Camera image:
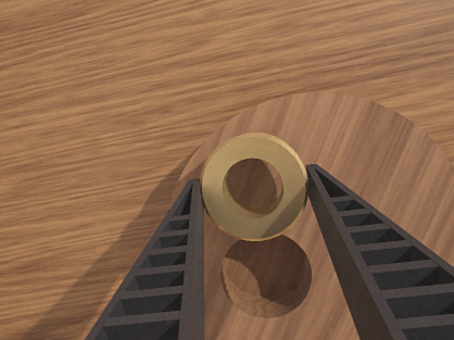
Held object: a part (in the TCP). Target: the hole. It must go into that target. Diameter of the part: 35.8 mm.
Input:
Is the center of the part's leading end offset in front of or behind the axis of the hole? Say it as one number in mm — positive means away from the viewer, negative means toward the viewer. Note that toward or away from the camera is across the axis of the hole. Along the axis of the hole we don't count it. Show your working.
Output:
Leading end at x=255, y=181, hole at x=265, y=275
Gap along the axis ≈ 7.3 mm
Pushed straight in, it lands at x=254, y=178
Its miss has a component of 97.9 px toward the viewer
Scale that way ≈ 2.49 px/mm
Offset = 97.9 / 2.49 = 39.3 mm
Answer: -39.3

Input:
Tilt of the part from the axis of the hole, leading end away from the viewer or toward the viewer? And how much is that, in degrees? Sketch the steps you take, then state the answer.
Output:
Leading end at x=255, y=181
10 mm back along its center line: x=253, y=185
If it were straight, that would be at x=256, y=186
The difference has a component of 1.2 px toward the viewer
At about 2.89 px/mm, that's 1.2 / 2.89 = 0.4 mm
Its back end leans asin(0.4 / 10) = 2° that way, so its leading end points away from the viewer
Answer: 2° away

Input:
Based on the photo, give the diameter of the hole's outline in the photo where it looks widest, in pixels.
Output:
91

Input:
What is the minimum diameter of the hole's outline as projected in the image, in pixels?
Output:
86

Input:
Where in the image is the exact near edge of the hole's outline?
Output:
x=257, y=232

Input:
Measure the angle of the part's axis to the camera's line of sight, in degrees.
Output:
9

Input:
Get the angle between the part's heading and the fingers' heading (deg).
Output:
26

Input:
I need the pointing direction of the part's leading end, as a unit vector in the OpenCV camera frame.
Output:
[0.18, -0.10, 0.98]

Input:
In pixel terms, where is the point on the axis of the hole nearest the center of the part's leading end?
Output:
x=267, y=283
